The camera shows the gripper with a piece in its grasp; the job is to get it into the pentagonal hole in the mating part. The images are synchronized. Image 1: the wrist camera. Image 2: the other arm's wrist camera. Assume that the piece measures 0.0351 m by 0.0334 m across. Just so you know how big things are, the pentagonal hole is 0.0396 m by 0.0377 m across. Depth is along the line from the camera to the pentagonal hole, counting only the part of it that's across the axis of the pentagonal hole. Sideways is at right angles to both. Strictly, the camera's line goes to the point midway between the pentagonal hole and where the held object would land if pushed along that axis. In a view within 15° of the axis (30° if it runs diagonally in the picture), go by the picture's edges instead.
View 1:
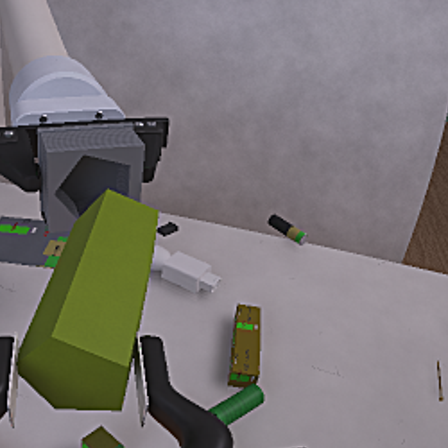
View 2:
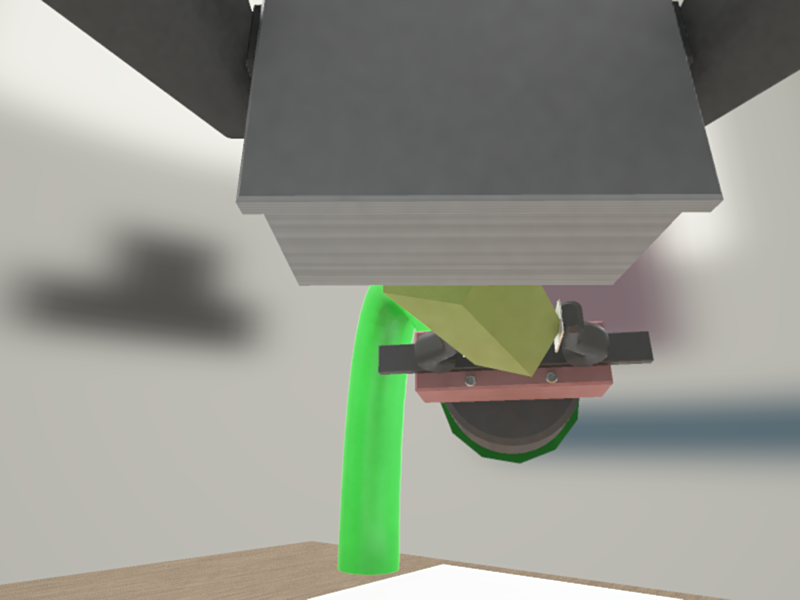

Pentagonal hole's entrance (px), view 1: [95, 190]
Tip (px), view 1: [119, 228]
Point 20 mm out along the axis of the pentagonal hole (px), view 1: [105, 212]
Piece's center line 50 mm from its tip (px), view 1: [93, 316]
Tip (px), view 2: [437, 243]
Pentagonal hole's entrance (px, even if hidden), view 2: [450, 160]
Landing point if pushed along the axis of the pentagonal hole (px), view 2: [451, 123]
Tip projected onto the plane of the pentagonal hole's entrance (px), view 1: [95, 176]

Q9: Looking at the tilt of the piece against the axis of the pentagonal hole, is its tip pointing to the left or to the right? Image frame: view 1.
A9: Right

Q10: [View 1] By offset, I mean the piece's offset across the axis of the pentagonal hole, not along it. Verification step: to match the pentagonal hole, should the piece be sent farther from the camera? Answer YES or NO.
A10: YES

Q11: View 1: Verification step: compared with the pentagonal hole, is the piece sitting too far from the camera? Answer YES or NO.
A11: NO
